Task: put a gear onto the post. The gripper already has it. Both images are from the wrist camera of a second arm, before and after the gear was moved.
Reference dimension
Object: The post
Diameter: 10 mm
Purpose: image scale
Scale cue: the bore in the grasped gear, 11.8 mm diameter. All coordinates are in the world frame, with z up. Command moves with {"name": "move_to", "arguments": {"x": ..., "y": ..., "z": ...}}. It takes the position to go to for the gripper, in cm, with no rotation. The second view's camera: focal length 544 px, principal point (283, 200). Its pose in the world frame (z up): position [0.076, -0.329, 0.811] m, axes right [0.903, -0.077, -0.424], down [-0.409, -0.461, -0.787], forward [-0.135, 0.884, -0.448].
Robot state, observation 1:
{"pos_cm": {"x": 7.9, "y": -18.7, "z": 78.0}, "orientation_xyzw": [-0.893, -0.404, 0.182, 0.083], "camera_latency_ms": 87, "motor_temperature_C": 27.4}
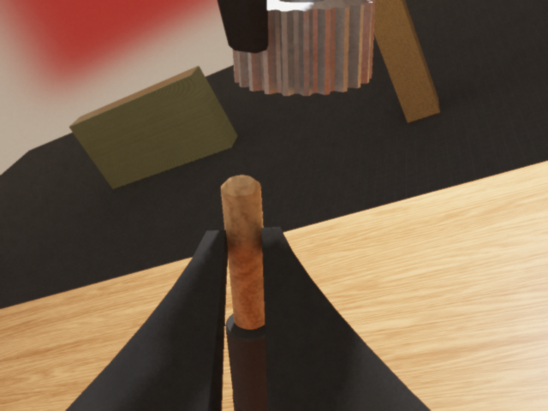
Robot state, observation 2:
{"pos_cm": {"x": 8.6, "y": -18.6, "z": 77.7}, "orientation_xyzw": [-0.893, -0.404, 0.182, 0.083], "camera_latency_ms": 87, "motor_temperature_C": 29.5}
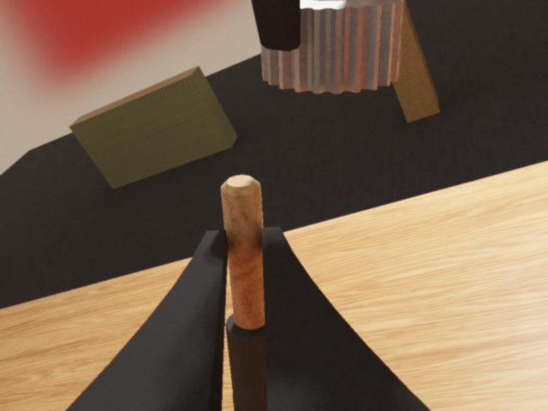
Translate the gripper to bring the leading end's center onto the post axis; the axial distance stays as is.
{"name": "move_to", "arguments": {"x": 6.3, "y": -20.4, "z": 78.7}}
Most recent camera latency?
87 ms
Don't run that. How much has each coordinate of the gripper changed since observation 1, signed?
{"x": 0.7, "y": 0.1, "z": -0.3}
